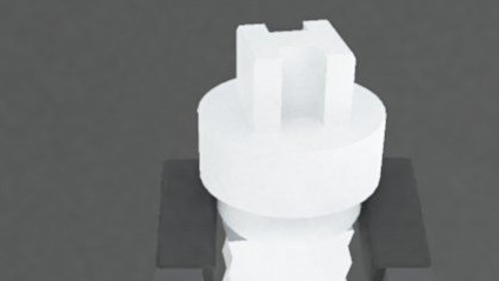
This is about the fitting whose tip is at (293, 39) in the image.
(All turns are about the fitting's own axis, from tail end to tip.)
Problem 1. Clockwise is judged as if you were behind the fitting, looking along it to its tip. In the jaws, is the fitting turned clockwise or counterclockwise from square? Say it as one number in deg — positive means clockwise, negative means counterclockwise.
9
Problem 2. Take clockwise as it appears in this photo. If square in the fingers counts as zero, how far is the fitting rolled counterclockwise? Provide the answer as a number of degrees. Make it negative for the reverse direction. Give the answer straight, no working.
9
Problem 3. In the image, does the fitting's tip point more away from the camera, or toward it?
Toward
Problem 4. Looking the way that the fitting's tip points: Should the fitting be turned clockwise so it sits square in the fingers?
No
